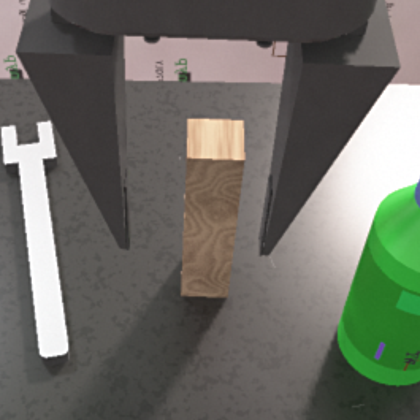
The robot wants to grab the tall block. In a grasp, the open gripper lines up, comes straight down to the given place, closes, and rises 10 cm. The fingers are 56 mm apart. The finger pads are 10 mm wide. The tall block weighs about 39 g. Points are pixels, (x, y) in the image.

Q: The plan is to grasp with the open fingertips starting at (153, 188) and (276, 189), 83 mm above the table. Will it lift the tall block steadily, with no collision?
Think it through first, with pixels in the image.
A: Way in: clear.
The fingers overlap it by 21 mm from their tips.
Width at the pads: 24 mm
Once gripped, the pads press on it head-on.
Weight: about 39 g
Center of mass: (209, 215), 11 mm horizontally from the middle of where it's gripped
The pads can hold that.
Answer: Yes.
